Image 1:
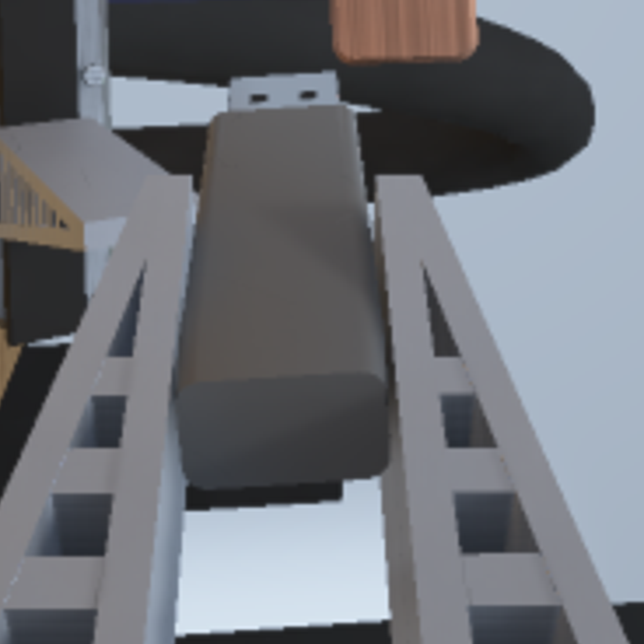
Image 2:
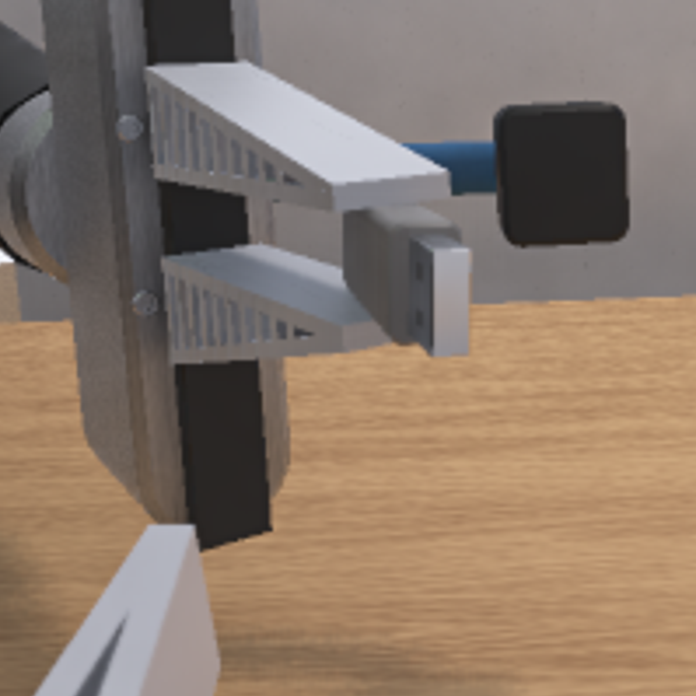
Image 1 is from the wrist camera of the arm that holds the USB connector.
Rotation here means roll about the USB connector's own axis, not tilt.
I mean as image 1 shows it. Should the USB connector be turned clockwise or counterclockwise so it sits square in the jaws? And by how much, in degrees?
clockwise, 4.1°
